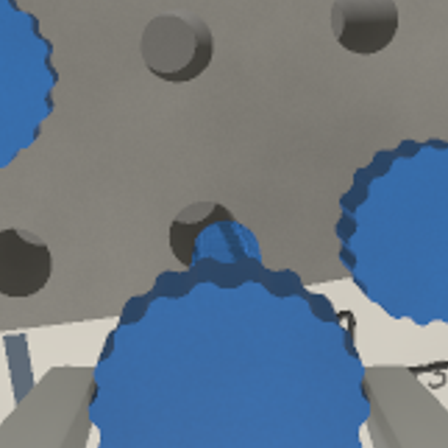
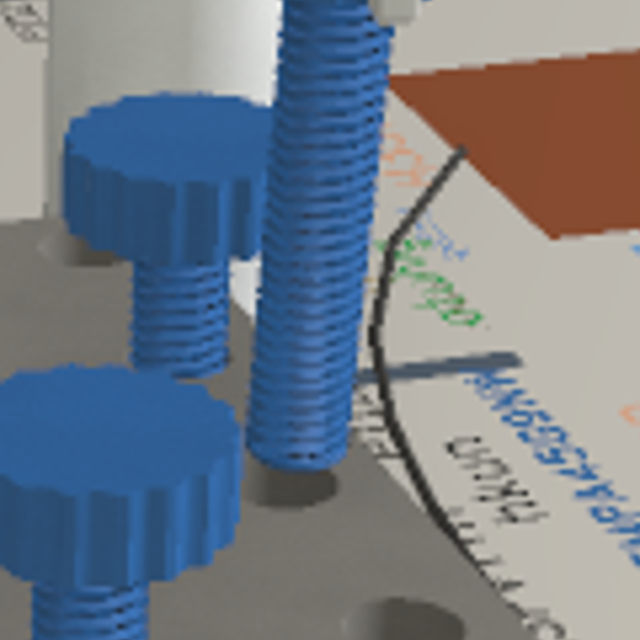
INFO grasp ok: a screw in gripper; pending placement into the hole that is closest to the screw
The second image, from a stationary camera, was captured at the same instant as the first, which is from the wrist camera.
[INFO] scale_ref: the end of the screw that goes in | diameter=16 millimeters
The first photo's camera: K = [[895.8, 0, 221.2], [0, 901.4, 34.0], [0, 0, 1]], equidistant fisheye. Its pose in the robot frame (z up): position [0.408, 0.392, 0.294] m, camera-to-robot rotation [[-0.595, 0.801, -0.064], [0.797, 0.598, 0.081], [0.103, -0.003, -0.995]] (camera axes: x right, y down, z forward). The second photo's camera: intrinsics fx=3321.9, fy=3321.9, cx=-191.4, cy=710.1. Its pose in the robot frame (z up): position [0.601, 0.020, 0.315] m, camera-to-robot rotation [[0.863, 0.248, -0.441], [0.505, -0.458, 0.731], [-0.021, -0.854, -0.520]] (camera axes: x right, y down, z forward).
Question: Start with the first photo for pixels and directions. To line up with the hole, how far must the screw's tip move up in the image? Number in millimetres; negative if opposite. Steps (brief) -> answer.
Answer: Tip at (226, 251), hole at (204, 236)
Gap along the axis ≈ 3.3 mm
Pushed straight in, it lands at (224, 248)
Its miss has a component of 12.3 px down in the image
Scale that way ≈ 4.06 px/mm
Offset = 12.3 / 4.06 = 3.0 mm
=> 3.0

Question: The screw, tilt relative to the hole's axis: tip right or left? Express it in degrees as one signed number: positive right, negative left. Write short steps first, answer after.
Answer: Tip at (226, 251)
50 mm back along its center line: (227, 316)
If it were straight, that would be at (255, 315)
The difference has a component of 28.1 px left
At about 5.45 px/mm, that's 28.1 / 5.45 = 5.2 mm
Its rear end leans asin(5.2 / 50) = 6° that way, so its tip points right
=> 6
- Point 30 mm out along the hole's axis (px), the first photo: (217, 268)
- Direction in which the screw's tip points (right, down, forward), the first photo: [0.00, 0.00, 1.00]
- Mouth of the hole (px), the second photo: (282, 482)
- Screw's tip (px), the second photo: (295, 446)
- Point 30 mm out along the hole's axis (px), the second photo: (293, 298)
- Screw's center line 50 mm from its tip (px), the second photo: (324, 147)
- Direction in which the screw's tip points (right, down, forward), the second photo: [0.01, 0.80, 0.60]
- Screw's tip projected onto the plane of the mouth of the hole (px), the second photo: (294, 466)

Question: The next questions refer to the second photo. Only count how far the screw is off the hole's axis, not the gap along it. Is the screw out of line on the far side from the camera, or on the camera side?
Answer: On the far side from the camera, 5.4 mm.

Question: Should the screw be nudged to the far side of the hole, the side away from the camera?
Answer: No
